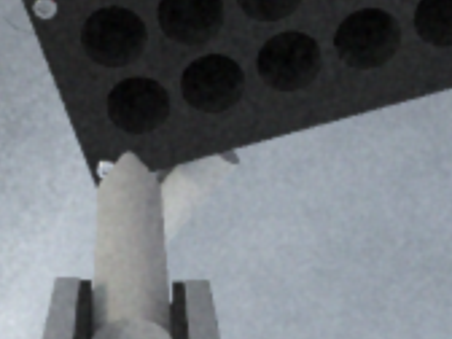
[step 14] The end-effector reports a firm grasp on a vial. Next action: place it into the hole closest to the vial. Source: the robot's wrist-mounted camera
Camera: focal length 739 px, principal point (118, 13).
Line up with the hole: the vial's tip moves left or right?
right

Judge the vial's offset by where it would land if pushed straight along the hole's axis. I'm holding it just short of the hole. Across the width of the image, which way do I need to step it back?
To the right.

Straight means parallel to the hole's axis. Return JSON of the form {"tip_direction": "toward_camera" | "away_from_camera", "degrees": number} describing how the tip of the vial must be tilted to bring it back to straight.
{"tip_direction": "away_from_camera", "degrees": 6}

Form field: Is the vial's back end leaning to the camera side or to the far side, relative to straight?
The back end leans 6° to the far side.

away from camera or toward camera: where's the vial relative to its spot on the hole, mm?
away from camera, 6.4 mm

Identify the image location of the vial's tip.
(128, 158)

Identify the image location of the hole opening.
(138, 105)

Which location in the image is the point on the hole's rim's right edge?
(170, 104)

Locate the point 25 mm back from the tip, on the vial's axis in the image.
(129, 223)

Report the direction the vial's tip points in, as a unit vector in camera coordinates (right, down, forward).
[0.00, -0.44, 0.90]

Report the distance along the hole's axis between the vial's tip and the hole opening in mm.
17.7 mm

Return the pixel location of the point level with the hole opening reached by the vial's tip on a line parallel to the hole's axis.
(128, 125)

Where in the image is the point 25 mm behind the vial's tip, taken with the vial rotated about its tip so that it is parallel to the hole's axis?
(129, 214)
